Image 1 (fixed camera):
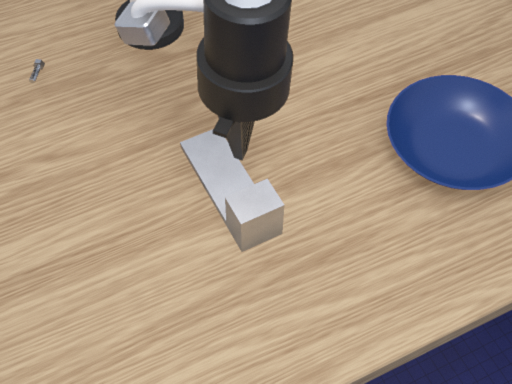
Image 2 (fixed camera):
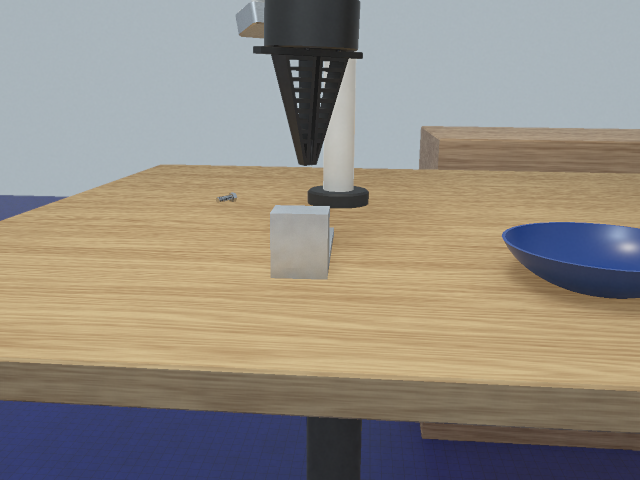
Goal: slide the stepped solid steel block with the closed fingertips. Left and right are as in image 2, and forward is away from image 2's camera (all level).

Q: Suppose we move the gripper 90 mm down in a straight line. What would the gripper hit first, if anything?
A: The stepped solid steel block
